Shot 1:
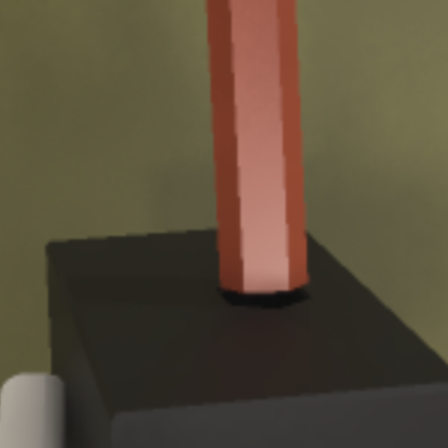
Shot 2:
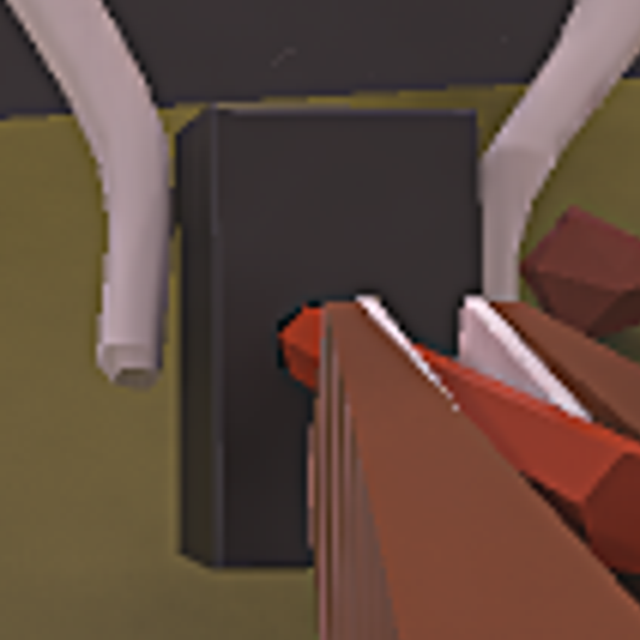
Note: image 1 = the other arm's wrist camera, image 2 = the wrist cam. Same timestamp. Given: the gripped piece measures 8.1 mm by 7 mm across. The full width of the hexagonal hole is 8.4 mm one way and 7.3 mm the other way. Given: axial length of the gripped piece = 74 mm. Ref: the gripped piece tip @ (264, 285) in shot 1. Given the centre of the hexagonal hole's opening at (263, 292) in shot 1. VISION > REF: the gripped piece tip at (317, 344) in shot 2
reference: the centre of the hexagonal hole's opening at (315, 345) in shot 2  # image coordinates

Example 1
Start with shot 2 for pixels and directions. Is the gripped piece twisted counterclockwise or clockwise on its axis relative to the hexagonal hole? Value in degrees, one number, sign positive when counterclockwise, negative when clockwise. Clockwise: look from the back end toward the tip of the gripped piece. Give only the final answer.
19
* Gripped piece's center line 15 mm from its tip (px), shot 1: (256, 122)
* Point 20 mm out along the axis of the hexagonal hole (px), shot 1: (264, 78)
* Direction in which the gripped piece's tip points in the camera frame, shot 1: [0.06, 0.99, 0.13]
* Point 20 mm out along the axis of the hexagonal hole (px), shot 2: (373, 338)
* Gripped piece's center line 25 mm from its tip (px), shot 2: (393, 384)
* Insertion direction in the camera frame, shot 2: [-0.02, 0.07, 1.00]
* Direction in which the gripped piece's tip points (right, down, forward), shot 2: [-0.02, -0.10, 1.00]
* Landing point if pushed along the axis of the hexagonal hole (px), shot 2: (315, 344)
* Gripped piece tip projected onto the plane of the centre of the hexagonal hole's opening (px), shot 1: (264, 293)
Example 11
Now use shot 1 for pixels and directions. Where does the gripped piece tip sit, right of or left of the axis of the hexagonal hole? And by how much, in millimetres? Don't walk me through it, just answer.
0.0 mm
